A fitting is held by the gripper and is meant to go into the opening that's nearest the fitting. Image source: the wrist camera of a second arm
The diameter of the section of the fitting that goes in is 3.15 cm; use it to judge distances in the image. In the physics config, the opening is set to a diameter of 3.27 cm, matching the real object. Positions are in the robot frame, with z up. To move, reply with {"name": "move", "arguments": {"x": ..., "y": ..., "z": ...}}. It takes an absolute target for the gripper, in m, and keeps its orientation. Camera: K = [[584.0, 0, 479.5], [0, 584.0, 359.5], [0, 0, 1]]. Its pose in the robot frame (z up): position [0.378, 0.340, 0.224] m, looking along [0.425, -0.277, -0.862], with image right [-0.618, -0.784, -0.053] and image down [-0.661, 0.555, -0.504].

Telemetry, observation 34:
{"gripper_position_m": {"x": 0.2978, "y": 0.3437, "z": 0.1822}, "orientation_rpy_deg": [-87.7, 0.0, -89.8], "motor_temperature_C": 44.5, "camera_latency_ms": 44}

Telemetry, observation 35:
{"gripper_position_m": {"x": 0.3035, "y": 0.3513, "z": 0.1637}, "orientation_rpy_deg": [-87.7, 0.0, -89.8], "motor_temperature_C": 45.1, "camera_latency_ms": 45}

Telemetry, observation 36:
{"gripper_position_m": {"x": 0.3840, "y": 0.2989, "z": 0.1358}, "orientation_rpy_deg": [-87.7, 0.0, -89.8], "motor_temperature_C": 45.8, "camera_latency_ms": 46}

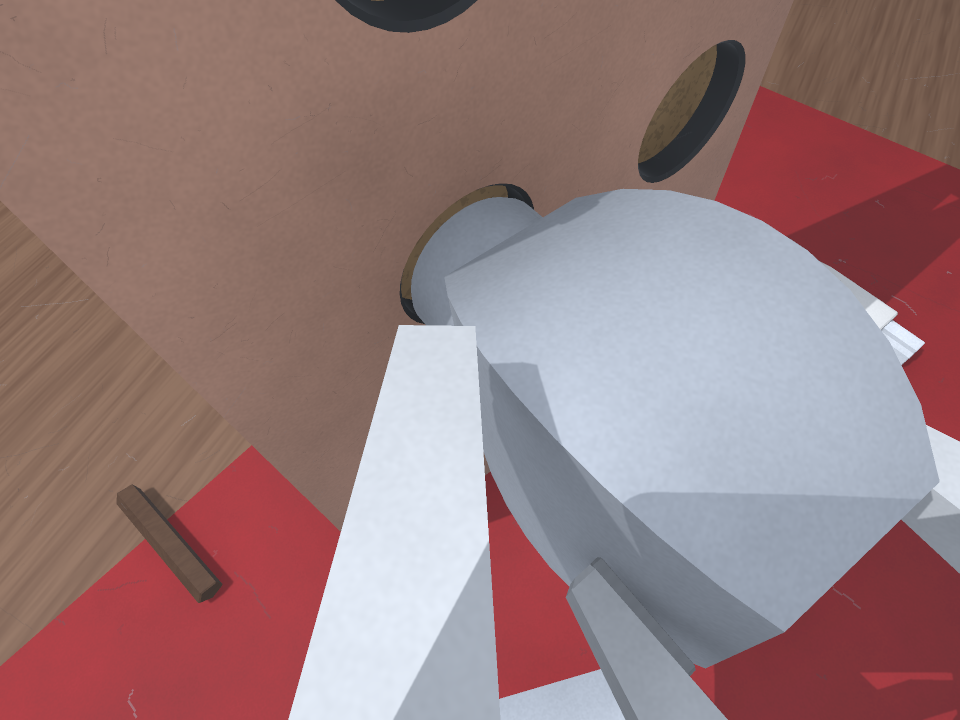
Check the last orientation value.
[-87.7, 0.0, -89.8]

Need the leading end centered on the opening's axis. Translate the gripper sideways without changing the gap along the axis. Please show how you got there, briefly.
Now at {"x": 0.3840, "y": 0.2989, "z": 0.1358}
Move by {"x": 0.0000, "y": -0.0001, "z": 0.0000}
x: 0.3840 + 0.0000 = 0.3840
y: 0.2989 - 0.0001 = 0.2988
z: 0.1358 + 0.0000 = 0.1358
So: {"name": "move", "arguments": {"x": 0.3840, "y": 0.2988, "z": 0.1358}}

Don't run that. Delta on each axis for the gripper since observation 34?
{"x": 0.0862, "y": -0.0448, "z": -0.0464}

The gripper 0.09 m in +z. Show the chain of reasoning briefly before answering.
Now at {"x": 0.3840, "y": 0.2989, "z": 0.1358}
Move by {"x": 0.0000, "y": 0.0000, "z": 0.0900}
x: 0.3840 + 0.0000 = 0.3840
y: 0.2989 + 0.0000 = 0.2989
z: 0.1358 + 0.0900 = 0.2258
So: {"name": "move", "arguments": {"x": 0.3840, "y": 0.2989, "z": 0.2258}}
